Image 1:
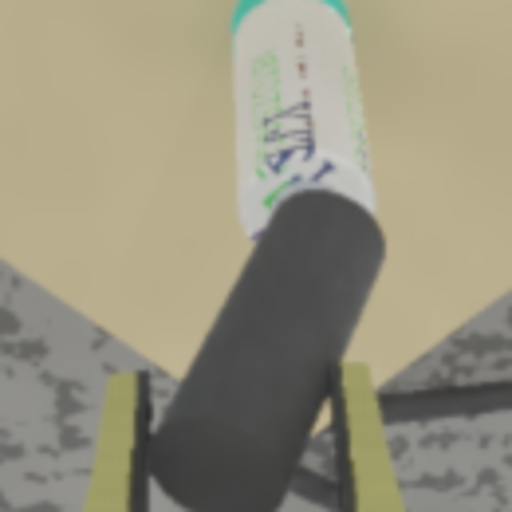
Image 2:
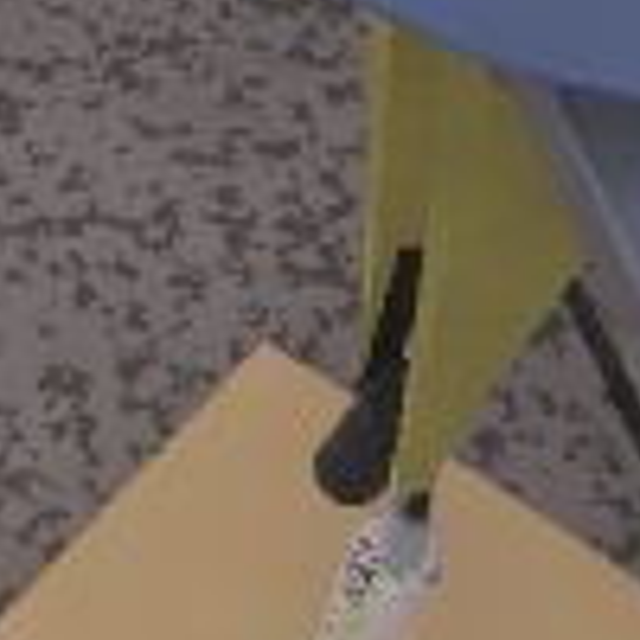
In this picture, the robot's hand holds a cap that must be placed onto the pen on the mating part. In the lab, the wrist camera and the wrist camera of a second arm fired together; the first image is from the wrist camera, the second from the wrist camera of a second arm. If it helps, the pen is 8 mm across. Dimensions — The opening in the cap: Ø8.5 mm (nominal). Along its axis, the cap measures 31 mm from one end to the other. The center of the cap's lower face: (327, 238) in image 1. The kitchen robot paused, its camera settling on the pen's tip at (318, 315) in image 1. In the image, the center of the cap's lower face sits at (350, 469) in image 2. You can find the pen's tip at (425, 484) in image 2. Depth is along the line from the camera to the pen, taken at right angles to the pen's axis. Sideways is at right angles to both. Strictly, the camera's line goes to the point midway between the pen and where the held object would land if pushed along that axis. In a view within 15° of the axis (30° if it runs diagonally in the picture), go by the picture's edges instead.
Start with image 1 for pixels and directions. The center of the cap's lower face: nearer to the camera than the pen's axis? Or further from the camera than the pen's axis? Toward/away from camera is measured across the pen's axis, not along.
Nearer

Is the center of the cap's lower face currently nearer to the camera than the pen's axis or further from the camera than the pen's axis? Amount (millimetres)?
12.4 mm nearer

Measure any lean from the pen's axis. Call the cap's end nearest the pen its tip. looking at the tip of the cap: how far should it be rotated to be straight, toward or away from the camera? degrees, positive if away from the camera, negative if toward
-2°

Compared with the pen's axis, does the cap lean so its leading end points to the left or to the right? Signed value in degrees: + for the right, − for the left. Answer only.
+19

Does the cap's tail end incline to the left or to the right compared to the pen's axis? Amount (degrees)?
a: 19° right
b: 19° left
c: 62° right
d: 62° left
b
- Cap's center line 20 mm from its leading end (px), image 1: (261, 377)
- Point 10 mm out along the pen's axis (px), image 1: (324, 382)
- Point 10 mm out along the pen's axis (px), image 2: (441, 443)
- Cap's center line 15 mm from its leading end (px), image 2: (377, 438)
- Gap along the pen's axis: 4.1 mm
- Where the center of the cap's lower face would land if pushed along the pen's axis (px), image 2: (345, 486)
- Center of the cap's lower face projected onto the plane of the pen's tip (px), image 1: (325, 212)

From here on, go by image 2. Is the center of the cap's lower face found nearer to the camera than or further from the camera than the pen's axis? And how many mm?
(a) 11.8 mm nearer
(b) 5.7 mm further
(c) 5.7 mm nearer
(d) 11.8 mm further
c

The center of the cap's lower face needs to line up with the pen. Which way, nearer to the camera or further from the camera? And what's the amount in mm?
5.7 mm further
